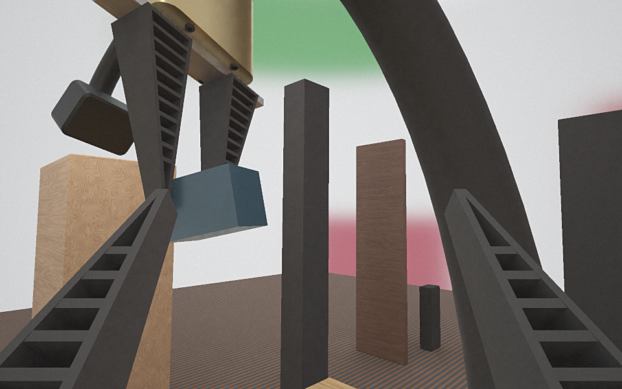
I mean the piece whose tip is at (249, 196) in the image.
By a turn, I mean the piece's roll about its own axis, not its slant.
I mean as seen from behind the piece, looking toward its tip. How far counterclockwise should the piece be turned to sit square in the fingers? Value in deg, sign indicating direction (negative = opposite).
13

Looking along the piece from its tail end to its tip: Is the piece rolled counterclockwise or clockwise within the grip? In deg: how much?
13° clockwise

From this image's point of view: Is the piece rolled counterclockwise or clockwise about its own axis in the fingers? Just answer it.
counterclockwise
